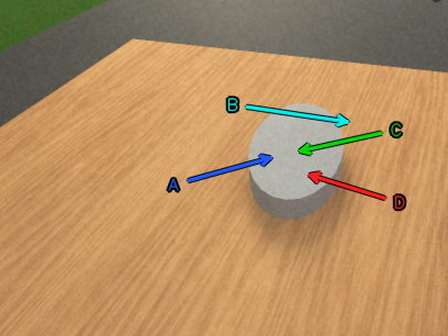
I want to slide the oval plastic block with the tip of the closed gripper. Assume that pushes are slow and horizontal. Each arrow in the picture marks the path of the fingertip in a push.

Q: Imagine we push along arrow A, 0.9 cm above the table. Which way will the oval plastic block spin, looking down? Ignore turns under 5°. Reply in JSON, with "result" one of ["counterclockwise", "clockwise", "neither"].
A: {"result": "neither"}
